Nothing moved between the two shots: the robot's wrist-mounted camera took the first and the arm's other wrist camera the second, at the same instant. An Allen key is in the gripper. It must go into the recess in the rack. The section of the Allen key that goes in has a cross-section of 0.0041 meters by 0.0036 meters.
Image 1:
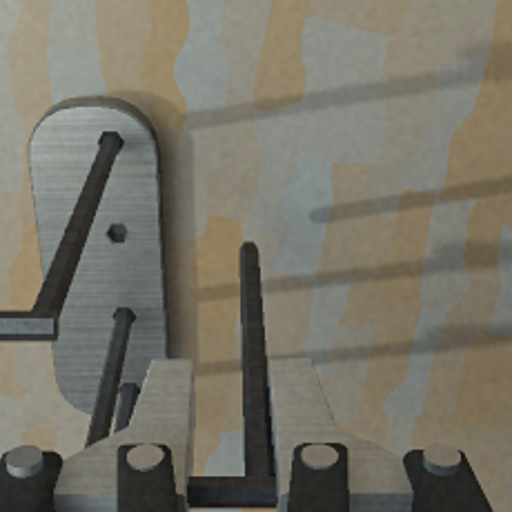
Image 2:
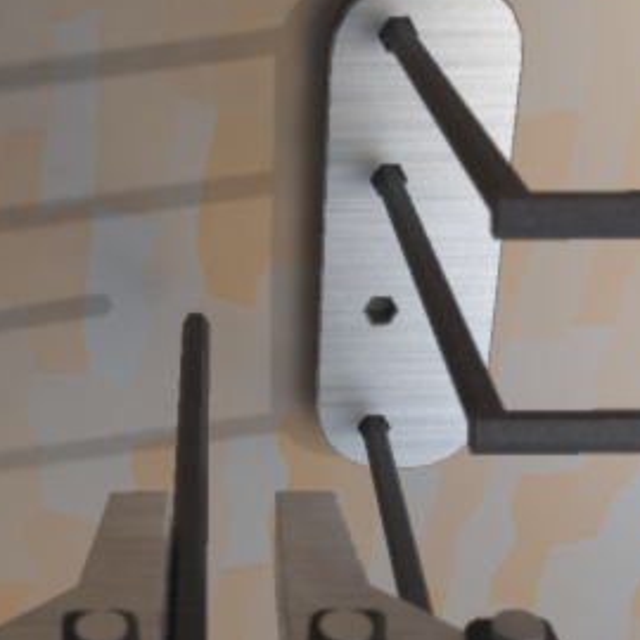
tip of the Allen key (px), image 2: [196, 323]

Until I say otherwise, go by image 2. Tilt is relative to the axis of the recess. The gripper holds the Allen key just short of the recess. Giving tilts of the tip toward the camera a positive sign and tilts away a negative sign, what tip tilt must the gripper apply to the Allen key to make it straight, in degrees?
-2°

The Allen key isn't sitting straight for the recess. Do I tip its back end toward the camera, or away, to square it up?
Toward
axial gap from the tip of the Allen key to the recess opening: 6 mm
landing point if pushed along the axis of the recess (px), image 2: [196, 306]
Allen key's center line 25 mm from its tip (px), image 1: [251, 301]
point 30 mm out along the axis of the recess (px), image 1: [99, 299]
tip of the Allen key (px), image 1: [248, 249]
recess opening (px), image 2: [380, 310]
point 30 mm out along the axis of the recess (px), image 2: [408, 400]
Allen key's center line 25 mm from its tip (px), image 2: [193, 406]

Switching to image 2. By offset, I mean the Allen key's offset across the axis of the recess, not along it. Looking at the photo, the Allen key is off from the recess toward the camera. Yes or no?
Yes

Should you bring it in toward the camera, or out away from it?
Out away from it
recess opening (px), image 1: [117, 234]
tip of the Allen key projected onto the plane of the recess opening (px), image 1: [248, 237]

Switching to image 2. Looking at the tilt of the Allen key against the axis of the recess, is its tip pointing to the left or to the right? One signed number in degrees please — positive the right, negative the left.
0
